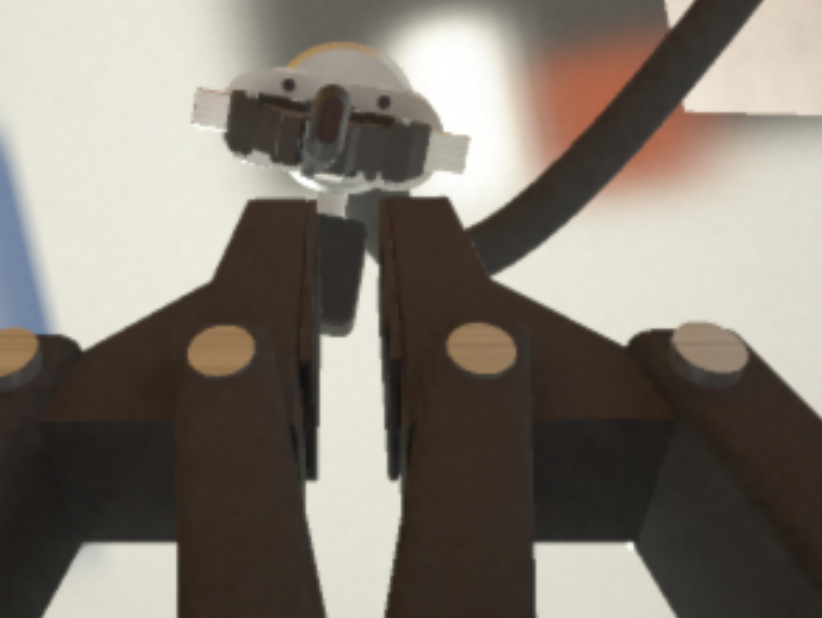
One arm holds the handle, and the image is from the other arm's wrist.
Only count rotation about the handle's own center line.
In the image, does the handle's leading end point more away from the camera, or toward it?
Toward

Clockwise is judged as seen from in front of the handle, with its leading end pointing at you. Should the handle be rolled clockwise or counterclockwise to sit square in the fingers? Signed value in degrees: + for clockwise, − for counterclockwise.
0
